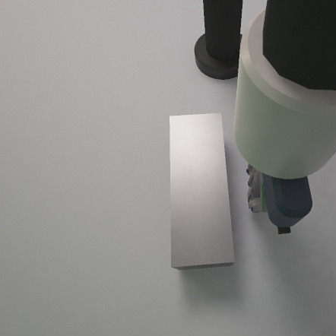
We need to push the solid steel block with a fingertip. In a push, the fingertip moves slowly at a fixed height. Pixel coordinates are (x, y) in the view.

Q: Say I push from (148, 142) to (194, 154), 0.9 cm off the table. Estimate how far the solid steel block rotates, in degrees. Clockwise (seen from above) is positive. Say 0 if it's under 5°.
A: 19
